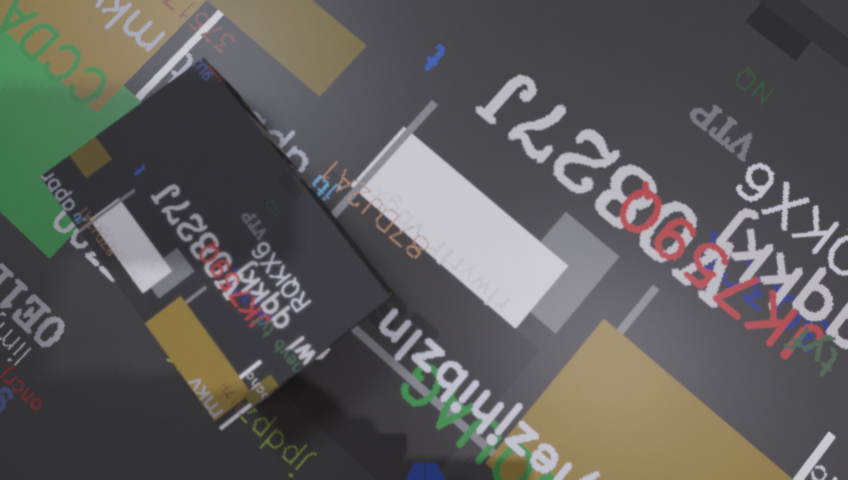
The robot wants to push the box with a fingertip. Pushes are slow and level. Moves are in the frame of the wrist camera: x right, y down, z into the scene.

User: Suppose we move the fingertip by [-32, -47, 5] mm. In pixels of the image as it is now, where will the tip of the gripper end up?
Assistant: [302, 275]

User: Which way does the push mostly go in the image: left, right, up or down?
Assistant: up

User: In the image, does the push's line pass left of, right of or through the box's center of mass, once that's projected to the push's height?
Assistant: Right of it

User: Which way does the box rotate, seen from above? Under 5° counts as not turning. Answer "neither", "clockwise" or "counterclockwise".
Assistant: counterclockwise
